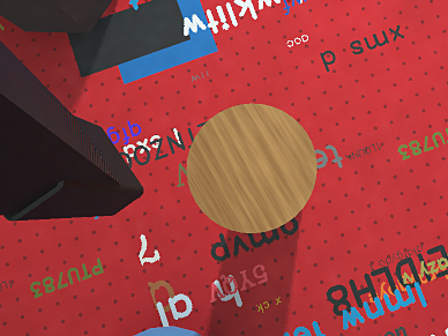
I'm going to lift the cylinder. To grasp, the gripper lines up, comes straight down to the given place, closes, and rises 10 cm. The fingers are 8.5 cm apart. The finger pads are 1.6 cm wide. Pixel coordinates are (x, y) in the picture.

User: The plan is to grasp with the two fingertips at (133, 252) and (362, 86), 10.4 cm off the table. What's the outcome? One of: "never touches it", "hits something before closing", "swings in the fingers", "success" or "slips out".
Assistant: success
